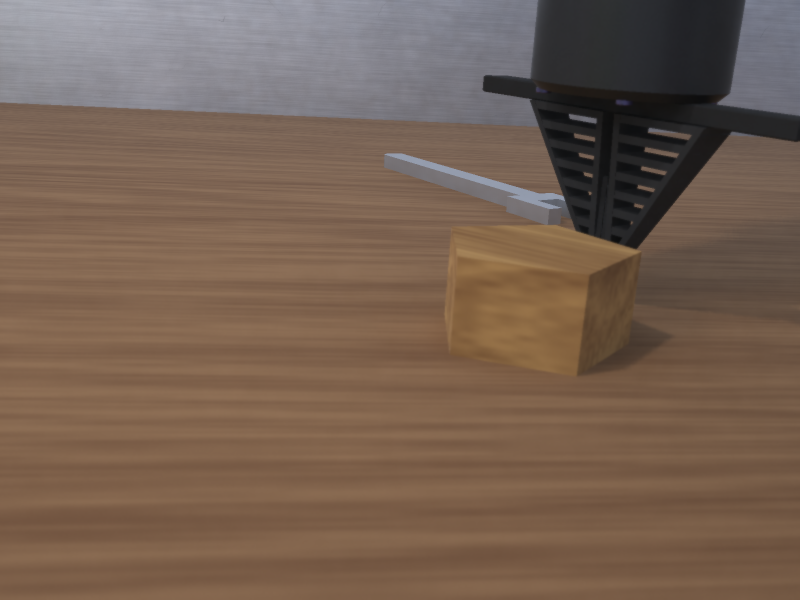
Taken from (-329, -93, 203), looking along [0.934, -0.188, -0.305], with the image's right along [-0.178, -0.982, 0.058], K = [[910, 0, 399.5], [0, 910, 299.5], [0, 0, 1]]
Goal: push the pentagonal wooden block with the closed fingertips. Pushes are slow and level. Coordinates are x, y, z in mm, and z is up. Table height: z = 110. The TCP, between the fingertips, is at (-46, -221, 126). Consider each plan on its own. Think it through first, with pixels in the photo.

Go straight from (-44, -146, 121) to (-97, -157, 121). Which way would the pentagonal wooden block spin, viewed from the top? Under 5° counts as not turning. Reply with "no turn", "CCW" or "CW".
Center of mass: (533, 292)
Path: (389, 266) to (461, 319)
Looking along the push, its line passes 28 mm right of the center of mass.
Pushing on the right turns it counterclockwise.
Answer: CCW

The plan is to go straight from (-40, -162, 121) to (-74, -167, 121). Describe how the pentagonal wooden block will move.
Center of mass: (533, 292)
Path: (434, 263) to (473, 294)
Looking along the push, its line passes 15 mm right of the center of mass.
Pushing on the right turns it counterclockwise.
Answer: It slides, and turns counterclockwise by about 35° (seen from above).

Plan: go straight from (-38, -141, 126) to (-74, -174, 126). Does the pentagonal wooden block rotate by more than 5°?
Center of mass: (533, 292)
Path: (372, 247) to (498, 278)
The line of the push goes through the center of mass.
That leaves almost no lever to turn it.
Answer: No.
